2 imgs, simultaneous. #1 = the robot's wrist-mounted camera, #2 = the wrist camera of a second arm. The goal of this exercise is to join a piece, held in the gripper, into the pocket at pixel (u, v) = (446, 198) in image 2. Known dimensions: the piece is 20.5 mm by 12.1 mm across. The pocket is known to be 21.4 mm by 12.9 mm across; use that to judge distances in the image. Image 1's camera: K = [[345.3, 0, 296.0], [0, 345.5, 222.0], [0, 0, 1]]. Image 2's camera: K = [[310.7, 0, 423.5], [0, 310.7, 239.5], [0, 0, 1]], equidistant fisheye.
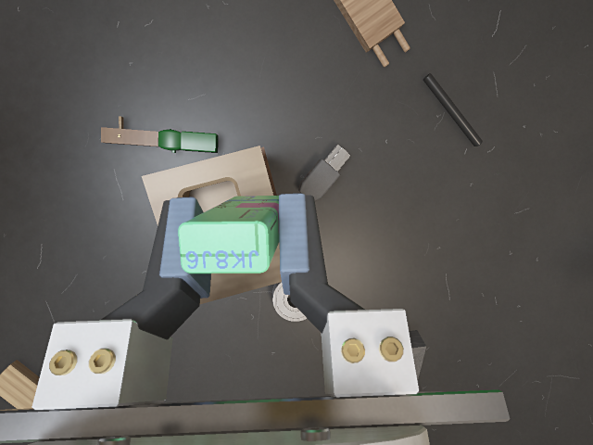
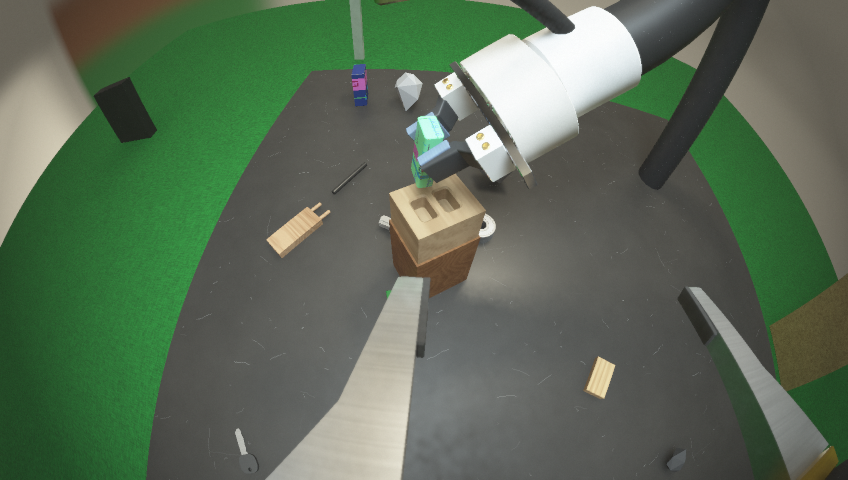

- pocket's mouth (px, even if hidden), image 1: (224, 248)
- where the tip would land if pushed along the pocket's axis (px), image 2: (421, 188)
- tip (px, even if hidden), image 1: (259, 211)
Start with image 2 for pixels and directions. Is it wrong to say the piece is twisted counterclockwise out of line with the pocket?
Yes
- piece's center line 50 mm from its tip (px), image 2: (430, 127)
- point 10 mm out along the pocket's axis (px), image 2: (448, 189)
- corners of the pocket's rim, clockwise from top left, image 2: (432, 192), (446, 186), (461, 205), (446, 211)
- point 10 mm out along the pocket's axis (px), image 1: (221, 253)
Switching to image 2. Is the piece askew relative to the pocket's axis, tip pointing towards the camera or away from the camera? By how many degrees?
away, 6.5°
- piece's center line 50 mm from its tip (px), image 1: (223, 247)
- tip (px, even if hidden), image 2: (421, 176)
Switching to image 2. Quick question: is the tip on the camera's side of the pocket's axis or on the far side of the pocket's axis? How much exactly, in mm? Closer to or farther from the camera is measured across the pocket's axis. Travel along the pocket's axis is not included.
far side, 8.6 mm
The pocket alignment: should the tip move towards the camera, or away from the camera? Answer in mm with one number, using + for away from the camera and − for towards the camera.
-8.6
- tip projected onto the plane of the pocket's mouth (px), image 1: (260, 208)
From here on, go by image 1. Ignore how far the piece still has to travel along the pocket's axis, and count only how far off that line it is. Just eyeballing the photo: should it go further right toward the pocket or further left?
It should go further left.
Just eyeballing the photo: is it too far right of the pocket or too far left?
It's too far right.
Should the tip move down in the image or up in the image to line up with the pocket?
down
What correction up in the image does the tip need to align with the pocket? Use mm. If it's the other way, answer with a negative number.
-16.1
